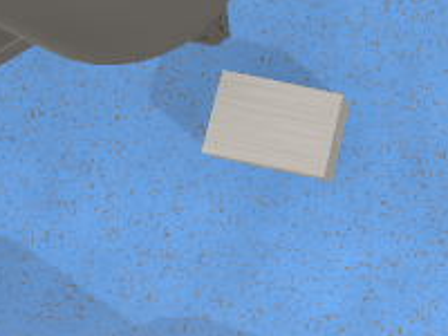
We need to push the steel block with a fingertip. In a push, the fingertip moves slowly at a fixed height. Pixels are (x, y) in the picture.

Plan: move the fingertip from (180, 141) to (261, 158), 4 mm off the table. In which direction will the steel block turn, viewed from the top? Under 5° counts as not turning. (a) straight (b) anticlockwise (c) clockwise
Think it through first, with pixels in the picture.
In the picture, it goes mostly right.
The center of mass is at (279, 127). Projected to the push's height, it's at (282, 130).
The push's line passes below the center of mass.
Pushing right, below the center of mass, turns it counterclockwise.
Answer: b
